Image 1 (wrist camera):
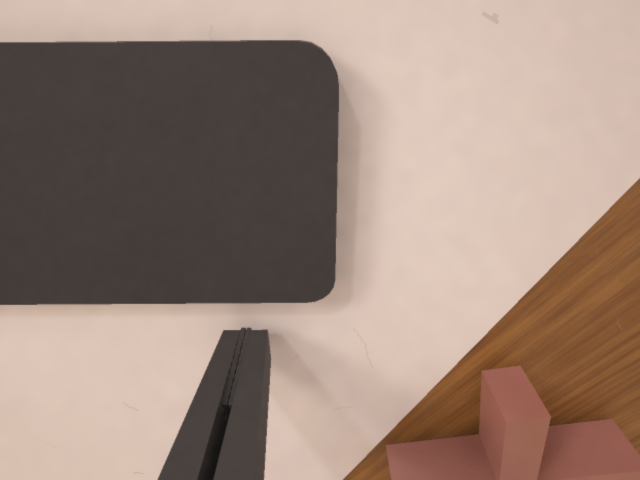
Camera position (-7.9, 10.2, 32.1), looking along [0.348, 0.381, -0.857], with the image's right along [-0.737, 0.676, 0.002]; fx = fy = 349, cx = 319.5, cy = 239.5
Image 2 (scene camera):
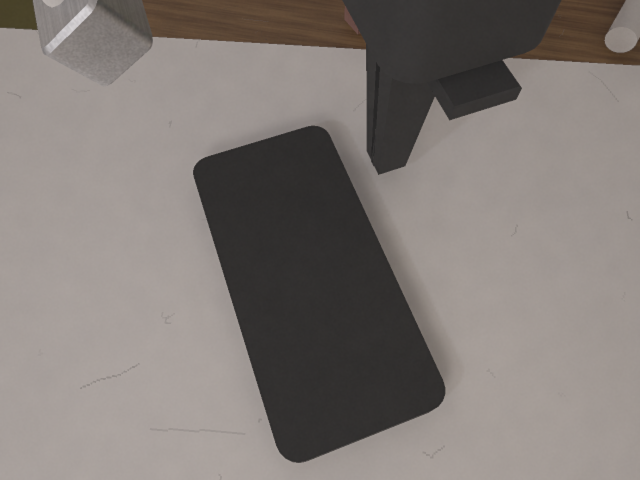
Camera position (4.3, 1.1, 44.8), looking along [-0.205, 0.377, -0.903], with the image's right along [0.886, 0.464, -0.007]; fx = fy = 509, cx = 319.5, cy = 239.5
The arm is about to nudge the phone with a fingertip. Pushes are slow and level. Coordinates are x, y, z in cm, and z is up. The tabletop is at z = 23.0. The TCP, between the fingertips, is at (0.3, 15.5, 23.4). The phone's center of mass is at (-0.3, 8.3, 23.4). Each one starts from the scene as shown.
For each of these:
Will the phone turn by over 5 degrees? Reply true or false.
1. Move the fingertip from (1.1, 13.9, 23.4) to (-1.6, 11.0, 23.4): true
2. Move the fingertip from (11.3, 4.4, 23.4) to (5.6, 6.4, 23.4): false
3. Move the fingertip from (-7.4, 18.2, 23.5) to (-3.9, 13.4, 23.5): false
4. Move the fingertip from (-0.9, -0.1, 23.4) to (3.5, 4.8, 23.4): true
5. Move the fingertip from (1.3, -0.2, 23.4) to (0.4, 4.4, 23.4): true
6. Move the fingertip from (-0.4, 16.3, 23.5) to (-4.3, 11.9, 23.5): true
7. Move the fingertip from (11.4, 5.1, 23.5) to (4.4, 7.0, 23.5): false
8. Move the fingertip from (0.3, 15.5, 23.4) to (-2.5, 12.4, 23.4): true
